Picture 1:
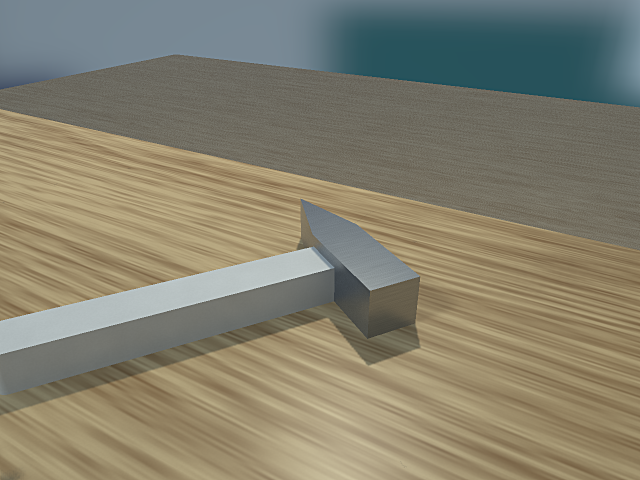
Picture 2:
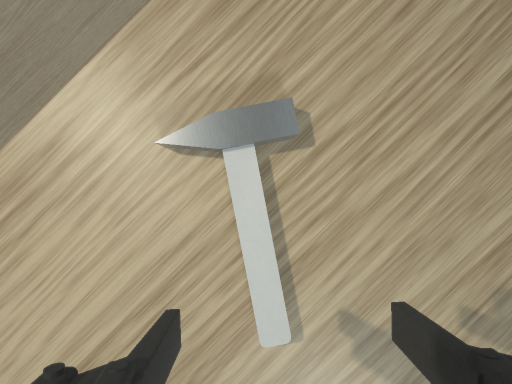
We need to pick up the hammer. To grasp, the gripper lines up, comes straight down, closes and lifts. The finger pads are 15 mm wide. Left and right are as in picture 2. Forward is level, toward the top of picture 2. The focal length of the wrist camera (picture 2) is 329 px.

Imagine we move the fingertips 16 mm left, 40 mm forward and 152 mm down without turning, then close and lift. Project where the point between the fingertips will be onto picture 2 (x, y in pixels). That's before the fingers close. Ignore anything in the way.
(248, 199)

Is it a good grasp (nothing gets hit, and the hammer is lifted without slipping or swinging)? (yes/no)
no

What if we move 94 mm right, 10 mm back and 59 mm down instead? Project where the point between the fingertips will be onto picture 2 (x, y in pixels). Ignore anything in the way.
(443, 295)

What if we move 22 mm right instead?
(343, 324)

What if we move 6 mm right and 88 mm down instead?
(281, 266)
